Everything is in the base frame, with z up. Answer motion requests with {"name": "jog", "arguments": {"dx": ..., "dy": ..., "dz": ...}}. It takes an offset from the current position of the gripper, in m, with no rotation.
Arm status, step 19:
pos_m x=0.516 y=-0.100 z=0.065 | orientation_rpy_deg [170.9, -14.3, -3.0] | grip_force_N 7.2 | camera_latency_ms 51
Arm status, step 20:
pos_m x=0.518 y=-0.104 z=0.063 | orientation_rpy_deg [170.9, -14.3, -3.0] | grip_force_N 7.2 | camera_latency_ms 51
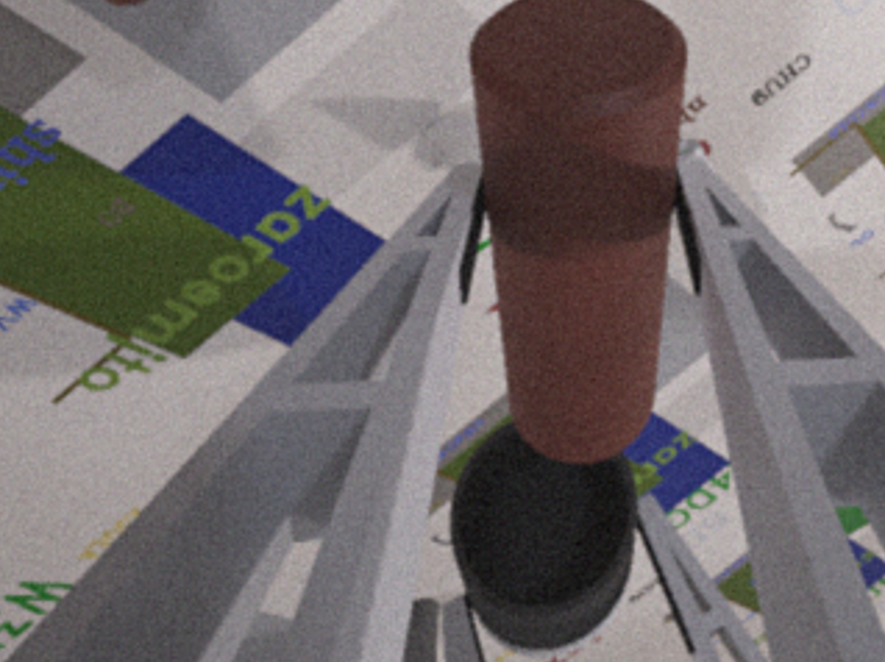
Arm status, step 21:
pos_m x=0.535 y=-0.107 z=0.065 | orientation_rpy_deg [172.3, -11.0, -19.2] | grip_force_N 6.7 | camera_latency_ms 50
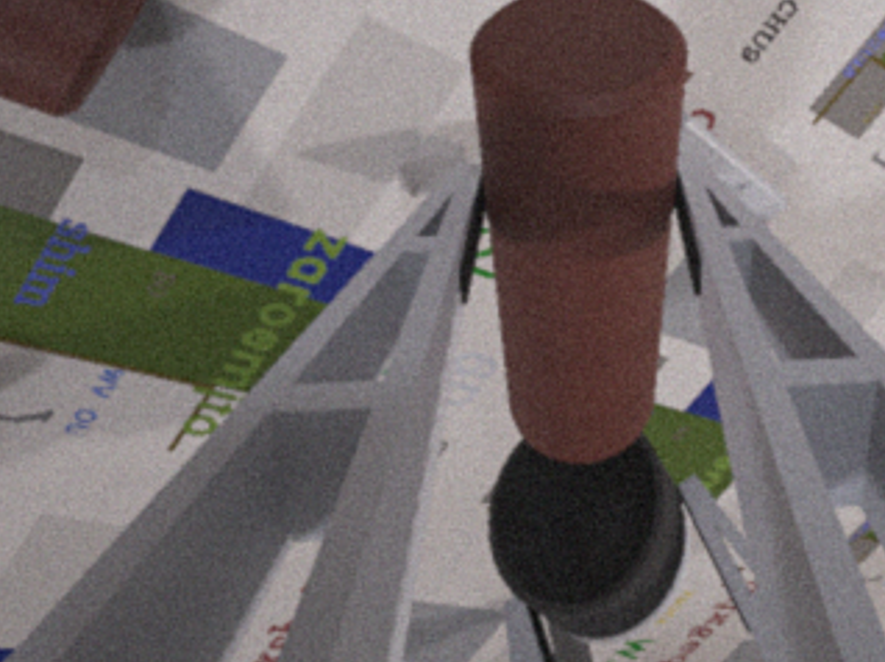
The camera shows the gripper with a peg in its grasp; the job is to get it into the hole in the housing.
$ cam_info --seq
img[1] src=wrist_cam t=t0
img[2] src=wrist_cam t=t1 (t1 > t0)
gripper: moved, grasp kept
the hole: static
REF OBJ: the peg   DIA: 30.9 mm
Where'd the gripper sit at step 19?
x=0.516 y=-0.100 z=0.065
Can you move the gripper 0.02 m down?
{"name": "jog", "arguments": {"dx": 0.000, "dy": 0.000, "dz": -0.020}}
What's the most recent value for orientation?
[172.3, -11.0, -19.2]
